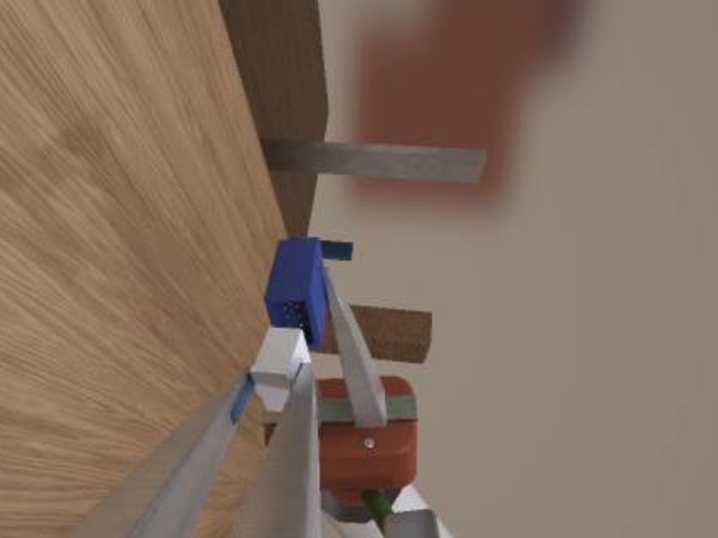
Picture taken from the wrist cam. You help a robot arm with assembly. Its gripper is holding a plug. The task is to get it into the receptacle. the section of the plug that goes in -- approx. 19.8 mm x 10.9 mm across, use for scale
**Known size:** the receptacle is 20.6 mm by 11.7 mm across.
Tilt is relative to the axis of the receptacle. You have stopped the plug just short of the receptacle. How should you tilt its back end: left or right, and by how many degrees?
Right, 8°

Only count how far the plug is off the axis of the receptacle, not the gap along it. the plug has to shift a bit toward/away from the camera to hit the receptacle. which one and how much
away, 1.7 mm

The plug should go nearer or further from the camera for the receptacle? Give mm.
Further, 1.7 mm.

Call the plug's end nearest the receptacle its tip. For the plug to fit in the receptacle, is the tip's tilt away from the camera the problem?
No
